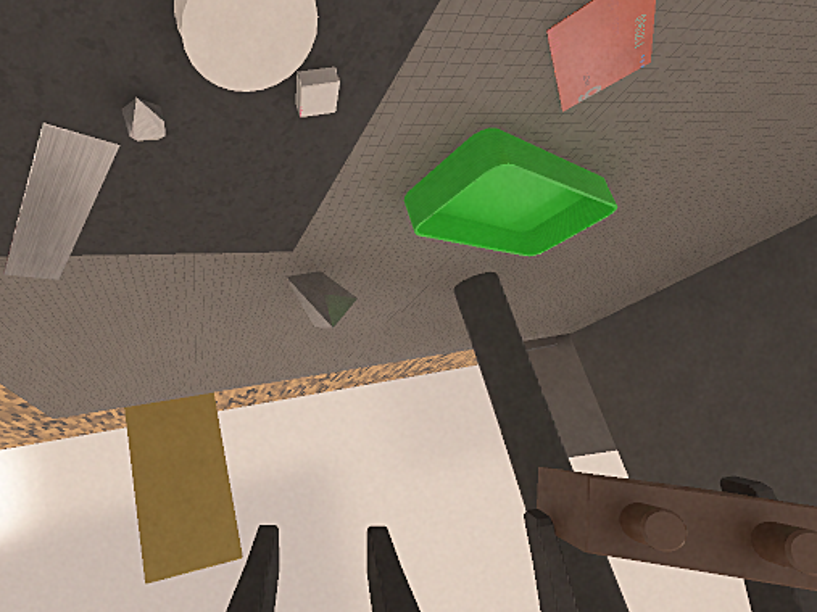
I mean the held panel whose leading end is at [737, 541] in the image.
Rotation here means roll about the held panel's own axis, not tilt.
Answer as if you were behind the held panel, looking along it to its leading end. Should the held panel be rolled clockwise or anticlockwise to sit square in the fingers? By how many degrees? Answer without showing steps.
18.6 degrees clockwise
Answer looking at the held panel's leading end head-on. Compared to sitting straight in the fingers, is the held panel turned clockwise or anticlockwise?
clockwise
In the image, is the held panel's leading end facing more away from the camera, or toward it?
toward
